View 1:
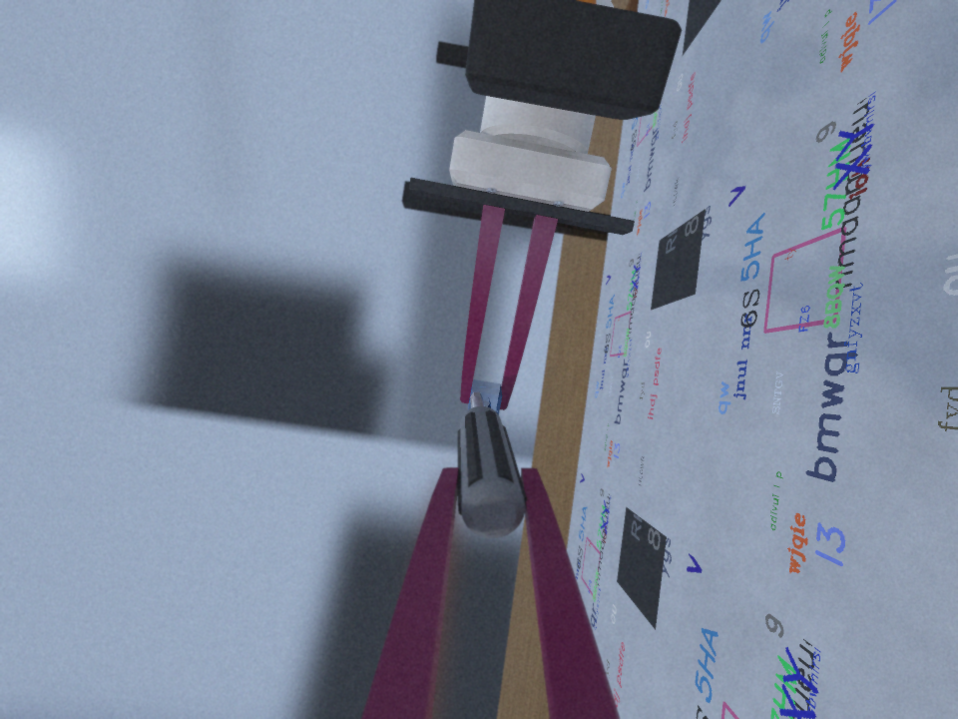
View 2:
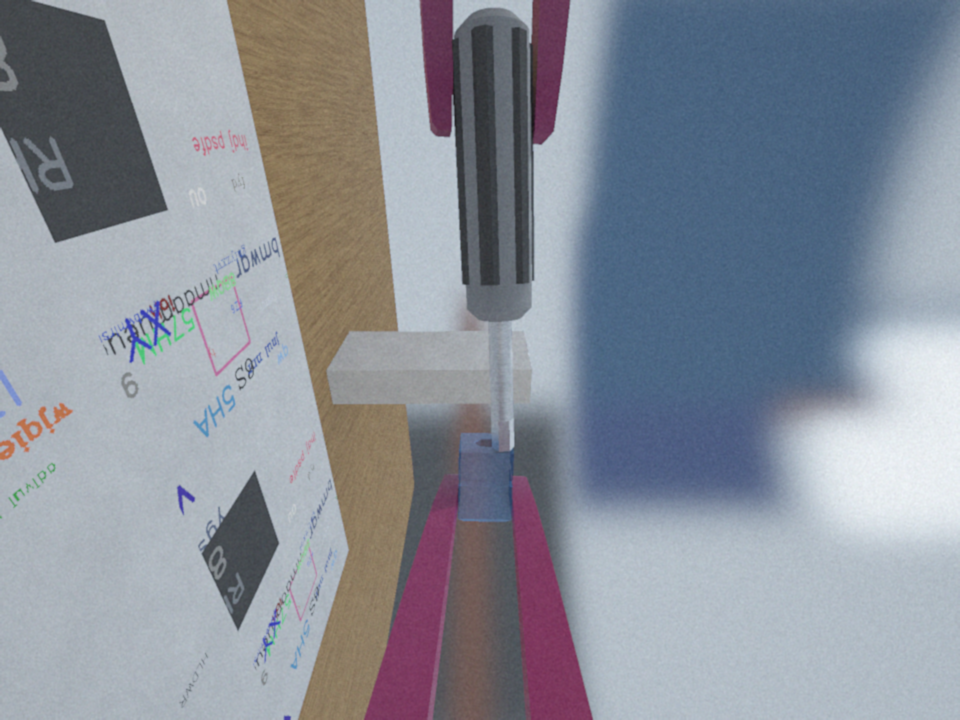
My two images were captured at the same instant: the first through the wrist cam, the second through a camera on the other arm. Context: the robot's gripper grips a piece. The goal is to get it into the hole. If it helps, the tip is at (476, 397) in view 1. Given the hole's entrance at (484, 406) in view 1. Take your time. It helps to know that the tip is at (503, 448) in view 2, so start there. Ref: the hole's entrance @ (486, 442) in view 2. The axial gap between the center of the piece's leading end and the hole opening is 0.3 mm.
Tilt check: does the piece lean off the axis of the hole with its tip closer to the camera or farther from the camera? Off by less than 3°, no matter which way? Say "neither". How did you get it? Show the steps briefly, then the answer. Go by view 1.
Tip at (476, 397)
50 mm back along its center line: (481, 432)
If it were straight, that would be at (474, 434)
The difference has a component of 2.7 px closer to the camera
At about 2.23 px/mm, that's 2.7 / 2.23 = 1.2 mm
Its back end leans asin(1.2 / 50) = 1° that way, so its tip points farther from the camera
Final answer: neither
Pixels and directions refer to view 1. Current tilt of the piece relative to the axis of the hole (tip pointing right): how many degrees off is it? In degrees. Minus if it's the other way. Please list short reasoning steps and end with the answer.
Tip at (476, 397)
50 mm back along its center line: (481, 432)
If it were straight, that would be at (474, 434)
The difference has a component of 7.3 px right
At about 2.39 px/mm, that's 7.3 / 2.39 = 3.1 mm
Its back end leans asin(3.1 / 50) = 4° that way, so its tip points left
Final answer: -4
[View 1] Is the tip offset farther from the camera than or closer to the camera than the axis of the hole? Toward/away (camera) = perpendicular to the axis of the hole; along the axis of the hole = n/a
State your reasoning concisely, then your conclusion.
View 1: tip at (476, 397), hole at (484, 406)
View 2: tip at (503, 448), hole at (486, 442)
Let g be the gap along the axis, d the offset away from view 1's camera, and s the offset to the right in view 1
s ≈ -4.4 mm
In view 1 it looks -5.2 mm out along the axis: 0.34 g + 0.94 d + 0.03 s = -5.2
In view 2 it looks -1.6 mm out along the axis: 0.92 g + 0.39 d - 0.06 s = -1.6
Solving: g = 0.3 mm, d = -5.5 mm
Final answer: Closer
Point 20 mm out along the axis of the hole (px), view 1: (484, 420)
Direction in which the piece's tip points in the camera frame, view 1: [-0.05, -0.21, 0.98]
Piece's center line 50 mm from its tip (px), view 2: (498, 282)
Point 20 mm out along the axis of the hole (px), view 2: (487, 381)
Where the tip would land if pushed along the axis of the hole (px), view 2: (503, 449)
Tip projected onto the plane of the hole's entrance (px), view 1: (476, 396)
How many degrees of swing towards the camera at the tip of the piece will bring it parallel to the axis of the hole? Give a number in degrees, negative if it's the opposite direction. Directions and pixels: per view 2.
2
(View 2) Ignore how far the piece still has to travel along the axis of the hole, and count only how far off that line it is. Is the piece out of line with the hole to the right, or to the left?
right
